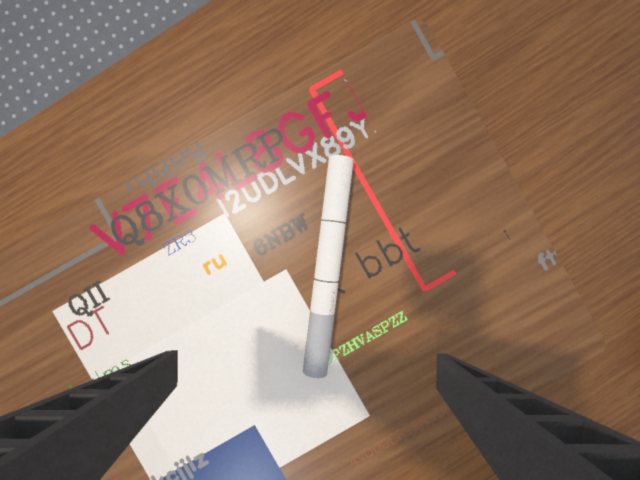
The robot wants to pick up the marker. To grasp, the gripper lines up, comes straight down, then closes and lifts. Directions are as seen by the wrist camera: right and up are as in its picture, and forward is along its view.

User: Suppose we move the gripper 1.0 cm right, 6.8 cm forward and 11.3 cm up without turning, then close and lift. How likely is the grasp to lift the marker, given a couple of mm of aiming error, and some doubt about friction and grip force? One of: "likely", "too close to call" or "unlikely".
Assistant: too close to call

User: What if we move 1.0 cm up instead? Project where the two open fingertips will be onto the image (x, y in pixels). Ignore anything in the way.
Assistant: (177, 344) and (436, 347)

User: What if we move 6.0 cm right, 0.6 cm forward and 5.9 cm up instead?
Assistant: (323, 225) and (568, 229)
